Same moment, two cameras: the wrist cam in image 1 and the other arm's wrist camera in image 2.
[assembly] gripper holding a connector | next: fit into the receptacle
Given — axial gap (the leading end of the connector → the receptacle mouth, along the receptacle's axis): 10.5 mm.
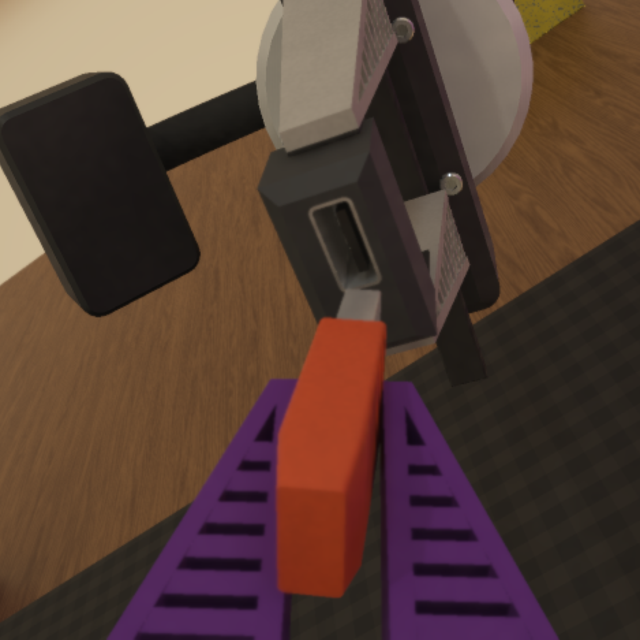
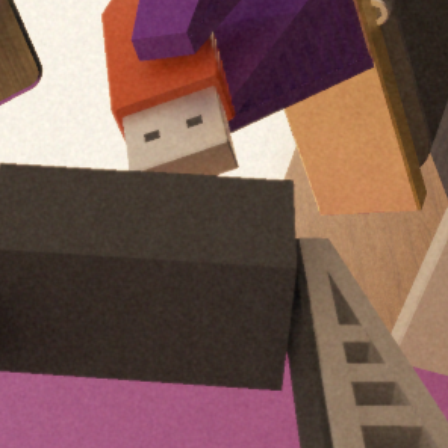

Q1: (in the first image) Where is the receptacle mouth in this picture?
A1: (345, 246)
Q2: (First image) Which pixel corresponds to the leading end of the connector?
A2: (362, 332)
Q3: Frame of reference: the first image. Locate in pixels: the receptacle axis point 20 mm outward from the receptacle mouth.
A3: (334, 325)
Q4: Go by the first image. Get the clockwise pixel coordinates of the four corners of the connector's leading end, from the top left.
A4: (345, 287), (381, 290), (378, 376), (343, 373)
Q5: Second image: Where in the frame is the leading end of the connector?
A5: (184, 171)
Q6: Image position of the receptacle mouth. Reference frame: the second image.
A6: (108, 222)
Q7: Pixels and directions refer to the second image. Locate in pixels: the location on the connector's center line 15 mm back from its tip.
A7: (171, 101)
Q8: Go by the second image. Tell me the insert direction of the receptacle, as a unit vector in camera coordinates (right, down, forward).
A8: [-0.08, 0.59, -0.81]
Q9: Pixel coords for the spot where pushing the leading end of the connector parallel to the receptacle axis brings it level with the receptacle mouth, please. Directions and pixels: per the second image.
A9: (178, 228)
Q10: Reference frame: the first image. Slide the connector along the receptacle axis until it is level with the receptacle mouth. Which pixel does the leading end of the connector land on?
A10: (365, 292)
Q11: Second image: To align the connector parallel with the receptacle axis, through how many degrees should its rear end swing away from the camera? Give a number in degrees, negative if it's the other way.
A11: -1
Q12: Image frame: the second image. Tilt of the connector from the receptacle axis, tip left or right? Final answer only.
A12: Right
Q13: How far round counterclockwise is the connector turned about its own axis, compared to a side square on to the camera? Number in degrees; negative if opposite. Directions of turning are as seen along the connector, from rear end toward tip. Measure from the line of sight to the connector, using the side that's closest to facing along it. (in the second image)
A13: -10
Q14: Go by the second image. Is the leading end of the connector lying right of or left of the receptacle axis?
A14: Right
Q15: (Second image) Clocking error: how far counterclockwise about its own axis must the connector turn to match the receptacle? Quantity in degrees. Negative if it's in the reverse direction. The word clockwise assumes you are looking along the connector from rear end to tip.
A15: 21
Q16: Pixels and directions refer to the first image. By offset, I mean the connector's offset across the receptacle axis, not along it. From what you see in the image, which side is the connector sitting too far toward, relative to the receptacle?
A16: The right
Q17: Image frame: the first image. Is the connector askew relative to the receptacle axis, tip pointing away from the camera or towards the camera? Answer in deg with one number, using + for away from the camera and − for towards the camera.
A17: 9
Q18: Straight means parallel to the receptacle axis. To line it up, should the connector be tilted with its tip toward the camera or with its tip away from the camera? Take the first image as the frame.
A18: Tilt it 9° with its tip toward the camera.
